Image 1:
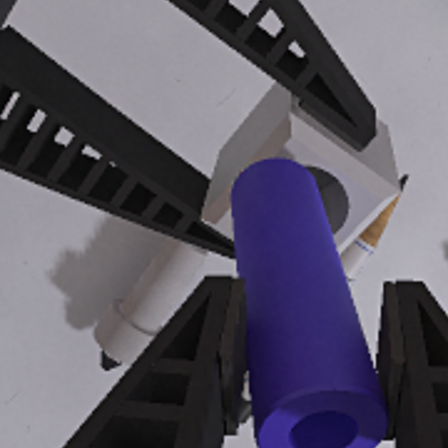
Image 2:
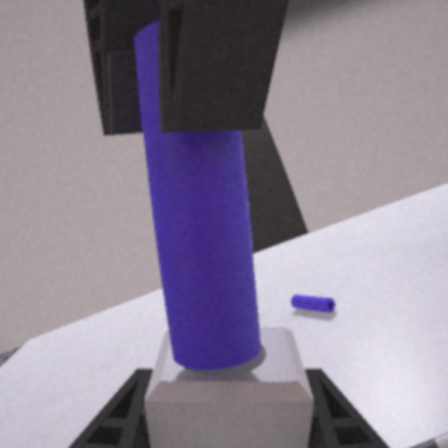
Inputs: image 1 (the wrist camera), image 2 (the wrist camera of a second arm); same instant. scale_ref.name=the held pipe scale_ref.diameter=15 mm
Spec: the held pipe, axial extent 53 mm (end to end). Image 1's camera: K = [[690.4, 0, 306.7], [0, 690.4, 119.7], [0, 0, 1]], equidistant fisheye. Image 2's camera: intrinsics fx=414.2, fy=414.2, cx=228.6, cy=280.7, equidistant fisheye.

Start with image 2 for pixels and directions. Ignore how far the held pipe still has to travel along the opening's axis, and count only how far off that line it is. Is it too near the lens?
Yes

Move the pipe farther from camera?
Yes

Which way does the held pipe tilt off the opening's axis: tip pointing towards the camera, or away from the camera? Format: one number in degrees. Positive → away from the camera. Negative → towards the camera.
-7

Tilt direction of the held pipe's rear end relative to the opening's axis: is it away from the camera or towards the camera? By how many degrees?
7° away

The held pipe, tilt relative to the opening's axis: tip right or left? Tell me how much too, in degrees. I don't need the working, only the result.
6° right

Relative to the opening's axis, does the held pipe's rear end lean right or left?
Left

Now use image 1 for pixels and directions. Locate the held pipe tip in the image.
[274, 196]

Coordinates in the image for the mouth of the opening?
[302, 206]

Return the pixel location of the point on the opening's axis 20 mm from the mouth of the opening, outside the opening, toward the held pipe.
[298, 274]

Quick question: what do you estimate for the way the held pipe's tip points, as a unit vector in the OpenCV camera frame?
[-0.14, -0.40, 0.91]

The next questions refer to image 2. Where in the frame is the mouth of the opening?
[220, 352]

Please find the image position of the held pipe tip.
[216, 350]

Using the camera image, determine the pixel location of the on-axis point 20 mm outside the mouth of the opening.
[220, 247]

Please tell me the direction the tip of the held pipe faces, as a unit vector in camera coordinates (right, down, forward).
[0.10, 0.97, 0.22]

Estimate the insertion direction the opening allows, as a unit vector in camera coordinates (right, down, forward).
[0.00, 0.94, 0.34]

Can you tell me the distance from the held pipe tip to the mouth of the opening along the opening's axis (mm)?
3.8

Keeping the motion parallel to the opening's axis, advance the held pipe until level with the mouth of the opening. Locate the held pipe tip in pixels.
[217, 370]

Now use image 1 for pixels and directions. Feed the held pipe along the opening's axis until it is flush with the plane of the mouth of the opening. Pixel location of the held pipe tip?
[275, 185]

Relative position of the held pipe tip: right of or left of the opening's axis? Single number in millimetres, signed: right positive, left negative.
-4.9

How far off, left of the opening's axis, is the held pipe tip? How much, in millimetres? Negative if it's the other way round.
+4.9

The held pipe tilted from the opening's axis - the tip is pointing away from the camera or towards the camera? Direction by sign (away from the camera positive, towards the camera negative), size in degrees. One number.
+1
